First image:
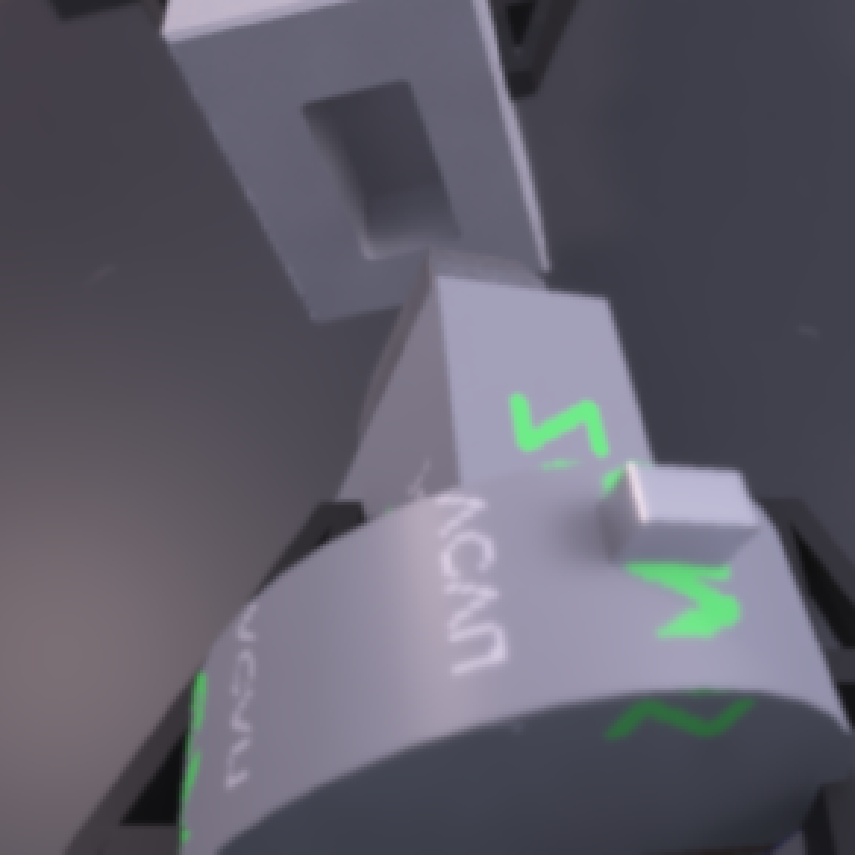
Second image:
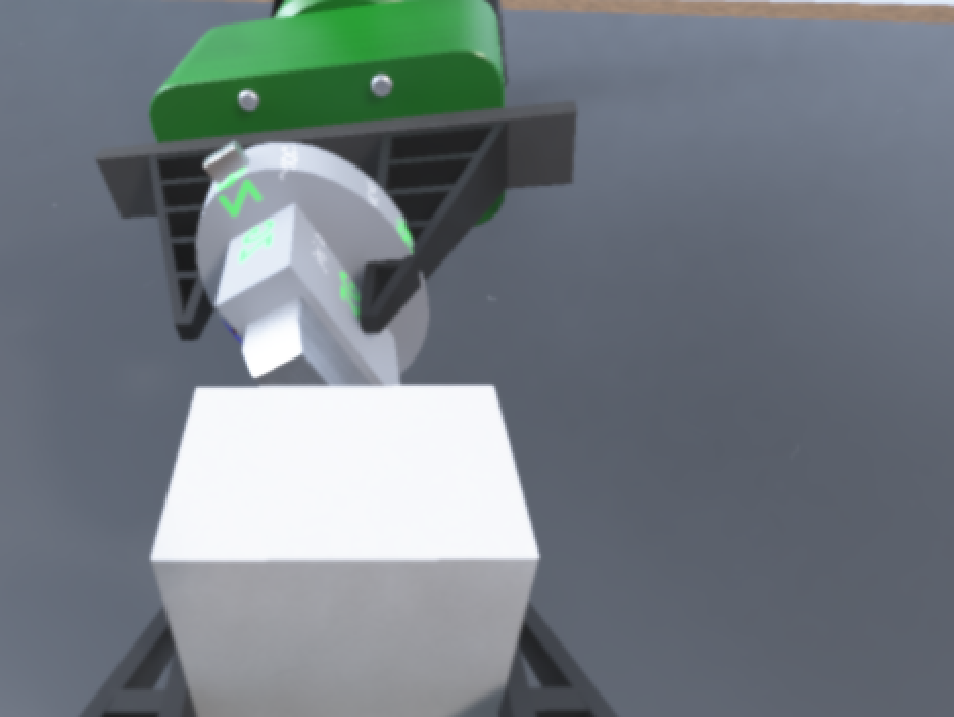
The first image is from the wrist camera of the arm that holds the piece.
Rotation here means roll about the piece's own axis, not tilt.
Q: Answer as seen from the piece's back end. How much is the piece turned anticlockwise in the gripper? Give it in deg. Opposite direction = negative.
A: -23
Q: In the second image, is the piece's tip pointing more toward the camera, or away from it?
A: toward
